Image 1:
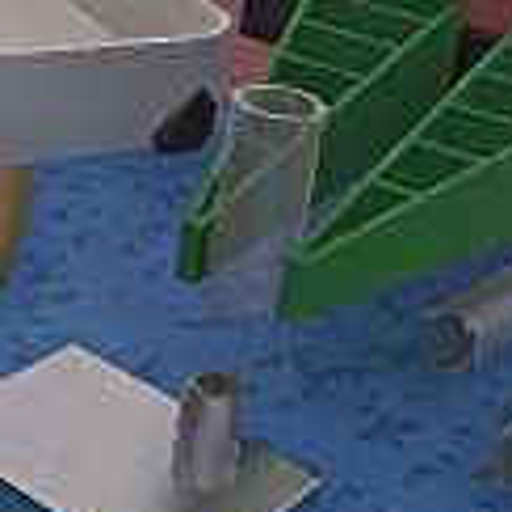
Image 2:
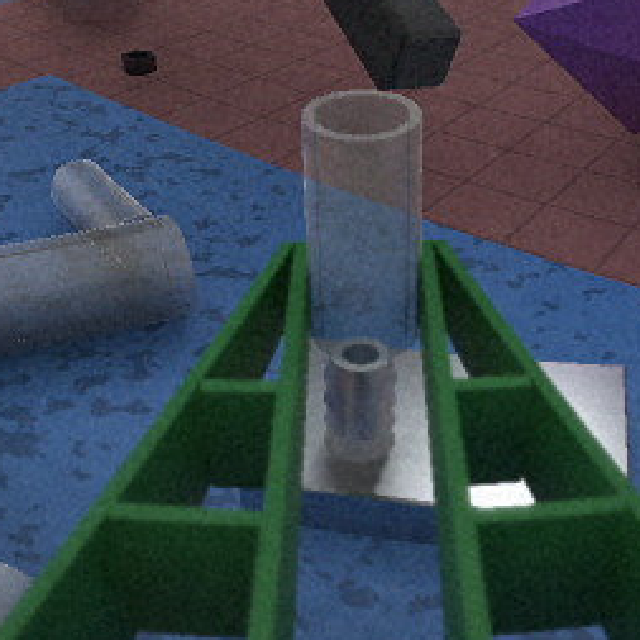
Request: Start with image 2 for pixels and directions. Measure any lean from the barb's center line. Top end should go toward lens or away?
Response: away
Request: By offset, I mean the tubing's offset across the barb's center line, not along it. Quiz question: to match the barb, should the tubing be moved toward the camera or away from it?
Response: Away from it
